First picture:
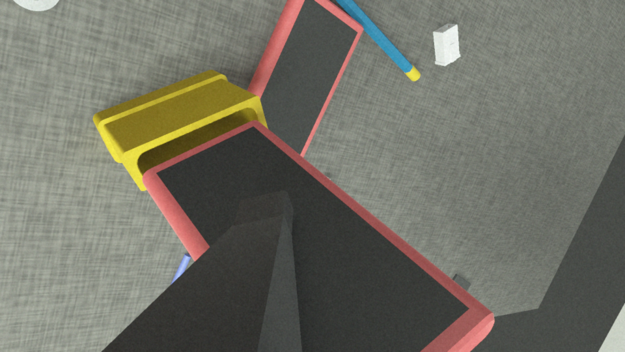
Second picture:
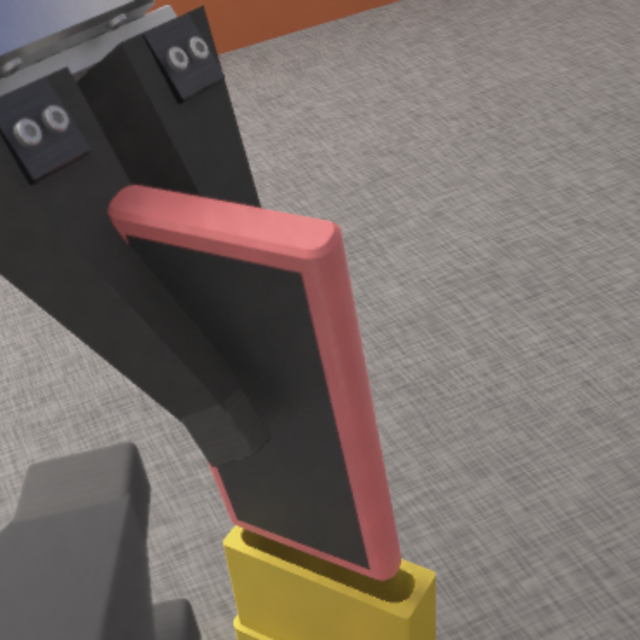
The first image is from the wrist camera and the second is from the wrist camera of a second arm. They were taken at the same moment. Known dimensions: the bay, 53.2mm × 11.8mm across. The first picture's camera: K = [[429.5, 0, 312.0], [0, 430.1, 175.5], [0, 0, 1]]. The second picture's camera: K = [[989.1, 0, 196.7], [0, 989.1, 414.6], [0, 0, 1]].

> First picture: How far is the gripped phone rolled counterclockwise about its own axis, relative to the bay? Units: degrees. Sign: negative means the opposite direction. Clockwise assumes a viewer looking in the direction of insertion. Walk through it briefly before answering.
Across its tip, its midline runs from (145,181) to (257,127)
Matched to the bay, that would run from (145,180) to (258,128)
So it's rolled about 1° counterclockwise
Answer: +1

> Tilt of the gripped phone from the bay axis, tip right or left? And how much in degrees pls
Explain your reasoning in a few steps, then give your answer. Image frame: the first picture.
Tip at (205,152)
50 mm back along its center line: (272,225)
If it were straight, that would be at (265,205)
The difference has a component of 7.0 px right
At about 2.93 px/mm, that's 7.0 / 2.93 = 2.4 mm
Its rear end leans asin(2.4 / 50) = 3° that way, so its tip points left
Answer: 3 deg left

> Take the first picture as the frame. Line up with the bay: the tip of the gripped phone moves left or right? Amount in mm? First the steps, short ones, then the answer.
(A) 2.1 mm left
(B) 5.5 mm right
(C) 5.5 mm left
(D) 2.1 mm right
Tip at (205,152), bay at (202,141)
Gap along the axis ≈ 7.8 mm
Pushed straight in, it lands at (197,146)
Its miss has a component of 5.0 px left
Scale that way ≈ 2.39 px/mm
Offset = 5.0 / 2.39 = 2.1 mm
Answer: D

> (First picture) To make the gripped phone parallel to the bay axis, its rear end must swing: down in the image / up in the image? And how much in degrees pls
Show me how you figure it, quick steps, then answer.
Tip at (205,152)
50 mm back along its center line: (272,225)
If it were straight, that would be at (265,205)
The difference has a component of 23.0 px down in the image
At about 2.72 px/mm, that's 23.0 / 2.72 = 8.5 mm
Its rear end leans asin(8.5 / 50) = 10° that way, so its tip points up in the image
Answer: 10 deg up

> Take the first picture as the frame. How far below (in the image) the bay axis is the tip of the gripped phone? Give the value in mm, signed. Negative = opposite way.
+1.8

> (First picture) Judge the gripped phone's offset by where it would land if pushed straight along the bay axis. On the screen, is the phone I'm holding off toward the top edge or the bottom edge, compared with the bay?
bottom

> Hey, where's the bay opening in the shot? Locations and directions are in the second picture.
(325,557)

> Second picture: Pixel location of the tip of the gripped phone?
(313,538)

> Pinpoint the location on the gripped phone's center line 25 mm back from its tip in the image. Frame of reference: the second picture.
(297,486)

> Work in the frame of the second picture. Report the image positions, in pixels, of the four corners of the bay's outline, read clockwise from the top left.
(257,513), (421,576), (402,607), (235,539)

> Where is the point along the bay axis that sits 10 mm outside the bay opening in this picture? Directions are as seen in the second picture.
(322,533)

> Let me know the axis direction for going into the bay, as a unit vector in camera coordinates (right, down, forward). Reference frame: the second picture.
[0.16, 0.75, 0.64]

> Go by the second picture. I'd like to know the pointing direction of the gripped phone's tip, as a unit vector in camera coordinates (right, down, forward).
[0.25, 0.63, 0.73]

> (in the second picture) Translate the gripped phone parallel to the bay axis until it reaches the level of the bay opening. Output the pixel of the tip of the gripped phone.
(315,557)
